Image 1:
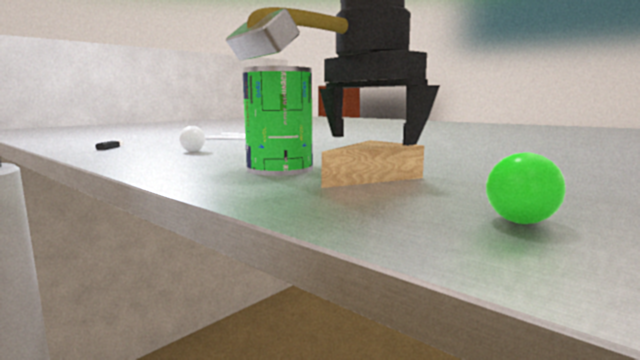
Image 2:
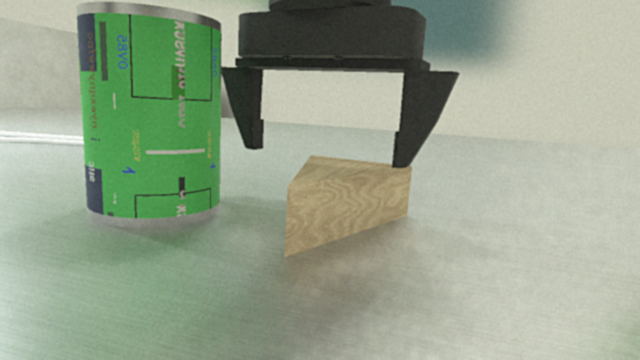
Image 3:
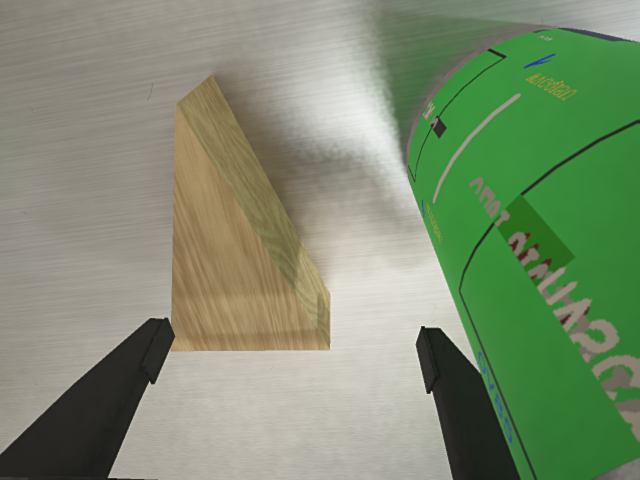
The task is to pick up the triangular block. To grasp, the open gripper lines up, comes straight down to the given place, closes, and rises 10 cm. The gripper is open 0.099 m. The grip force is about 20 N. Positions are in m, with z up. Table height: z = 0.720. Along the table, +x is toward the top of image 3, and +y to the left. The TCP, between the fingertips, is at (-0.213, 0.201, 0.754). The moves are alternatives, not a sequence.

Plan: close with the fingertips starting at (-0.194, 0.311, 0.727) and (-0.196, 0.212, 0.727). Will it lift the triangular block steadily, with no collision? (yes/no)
no

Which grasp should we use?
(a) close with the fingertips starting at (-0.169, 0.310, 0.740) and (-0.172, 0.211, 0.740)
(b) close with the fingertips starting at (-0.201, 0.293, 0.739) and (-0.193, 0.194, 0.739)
(b)

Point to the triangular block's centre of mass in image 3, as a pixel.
(241, 266)

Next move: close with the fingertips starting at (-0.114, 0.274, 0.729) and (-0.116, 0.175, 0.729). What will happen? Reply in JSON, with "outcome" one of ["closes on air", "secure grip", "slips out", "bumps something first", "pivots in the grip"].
{"outcome": "bumps something first"}

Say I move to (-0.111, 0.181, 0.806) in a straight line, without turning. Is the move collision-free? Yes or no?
No
